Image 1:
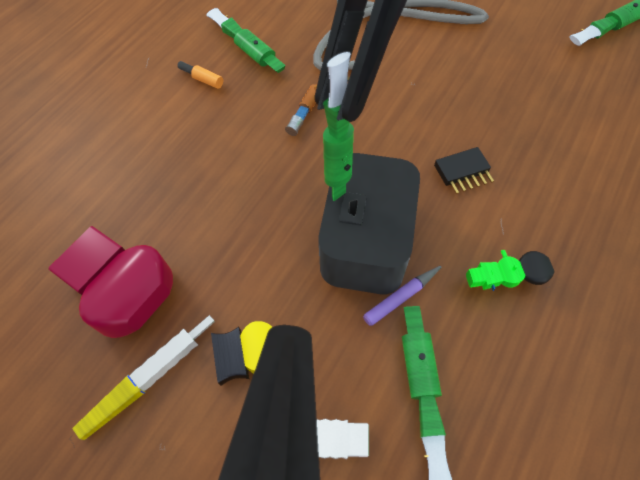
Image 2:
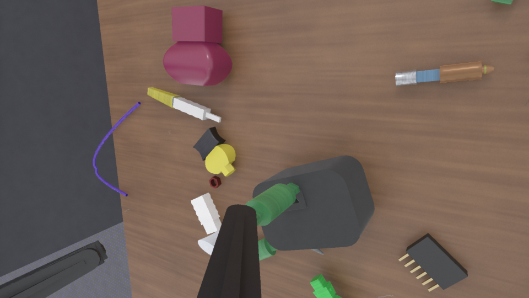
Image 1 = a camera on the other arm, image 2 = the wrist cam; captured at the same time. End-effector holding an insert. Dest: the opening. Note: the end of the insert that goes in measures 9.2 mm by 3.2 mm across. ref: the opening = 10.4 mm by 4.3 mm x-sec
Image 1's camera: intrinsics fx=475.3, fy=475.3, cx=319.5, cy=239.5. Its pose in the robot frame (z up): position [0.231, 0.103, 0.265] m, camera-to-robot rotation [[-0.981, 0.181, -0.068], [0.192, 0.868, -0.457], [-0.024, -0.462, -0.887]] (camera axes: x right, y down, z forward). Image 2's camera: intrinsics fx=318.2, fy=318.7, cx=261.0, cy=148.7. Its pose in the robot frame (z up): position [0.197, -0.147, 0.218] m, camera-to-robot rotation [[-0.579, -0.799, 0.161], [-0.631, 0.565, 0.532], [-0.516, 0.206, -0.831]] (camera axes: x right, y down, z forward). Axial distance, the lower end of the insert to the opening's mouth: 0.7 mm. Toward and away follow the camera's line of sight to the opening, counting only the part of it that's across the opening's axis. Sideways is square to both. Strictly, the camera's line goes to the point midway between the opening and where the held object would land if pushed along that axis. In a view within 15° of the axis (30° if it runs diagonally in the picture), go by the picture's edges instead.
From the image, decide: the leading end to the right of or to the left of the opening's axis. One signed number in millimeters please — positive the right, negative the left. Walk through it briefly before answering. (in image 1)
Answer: Leading end at (338, 195), opening at (352, 207)
Gap along the axis ≈ 0.7 mm
Pushed straight in, it lands at (338, 196)
Its miss has a component of 15.4 px to the left
Scale that way ≈ 1.81 px/mm
Offset = 15.4 / 1.81 = 8.5 mm
Final answer: -8.5

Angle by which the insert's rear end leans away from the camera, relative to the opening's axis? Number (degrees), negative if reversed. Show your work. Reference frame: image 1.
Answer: If it were straight, the insert would be seen about 33° from end-on
It's seen about 37° from end-on
Its rear end leans 37 - 33 = 4° further from the camera, so its leading end points nearer to the camera
Final answer: 4

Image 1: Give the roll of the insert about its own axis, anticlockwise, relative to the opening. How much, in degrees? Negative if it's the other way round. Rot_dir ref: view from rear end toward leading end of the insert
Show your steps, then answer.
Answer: Across its leading end, its midline runs from (331, 199) to (344, 190)
Matched to the opening, that would run from (336, 201) to (339, 188)
So it's rolled about 38° clockwise
Final answer: -38

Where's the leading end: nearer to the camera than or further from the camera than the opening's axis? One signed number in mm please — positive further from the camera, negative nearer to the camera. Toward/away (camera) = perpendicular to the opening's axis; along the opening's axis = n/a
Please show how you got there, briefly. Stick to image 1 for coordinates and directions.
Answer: Image 1: leading end at (338, 195), opening at (352, 207)
Image 2: leading end at (294, 186), opening at (291, 201)
Let g be the gap along the axis, d the offset away from image 1's camera, and s the offset to the right in image 1
s ≈ -8.5 mm
In image 1 it looks 6.1 mm out along the axis: 0.52 g + 0.85 d + 0.03 s = 6.1
In image 2 it looks -7.2 mm out along the axis: 0.56 g - 0.8 d + 0.24 s = -7.2
Solving: g = 0.8 mm, d = 7.0 mm
Final answer: 7.0

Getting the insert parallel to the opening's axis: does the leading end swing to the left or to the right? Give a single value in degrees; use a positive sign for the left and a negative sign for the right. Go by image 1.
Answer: 0
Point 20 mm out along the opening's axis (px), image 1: (354, 186)
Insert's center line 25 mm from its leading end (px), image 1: (338, 166)
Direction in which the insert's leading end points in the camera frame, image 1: [0.03, 0.52, 0.85]
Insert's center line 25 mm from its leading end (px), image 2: (277, 198)
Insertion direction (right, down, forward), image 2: [0.52, -0.21, 0.83]
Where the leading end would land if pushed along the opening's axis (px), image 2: (294, 186)

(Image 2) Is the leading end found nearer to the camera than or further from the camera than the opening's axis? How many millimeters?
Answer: 9.0 mm nearer

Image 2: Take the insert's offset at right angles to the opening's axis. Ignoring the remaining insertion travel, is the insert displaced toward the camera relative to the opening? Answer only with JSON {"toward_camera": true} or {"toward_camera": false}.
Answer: {"toward_camera": true}

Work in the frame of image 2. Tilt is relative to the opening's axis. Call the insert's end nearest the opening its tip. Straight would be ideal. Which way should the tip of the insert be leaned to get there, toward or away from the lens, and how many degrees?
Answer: Toward the lens, 4°

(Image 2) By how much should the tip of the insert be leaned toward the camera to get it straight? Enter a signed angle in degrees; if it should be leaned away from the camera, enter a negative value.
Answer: 4°
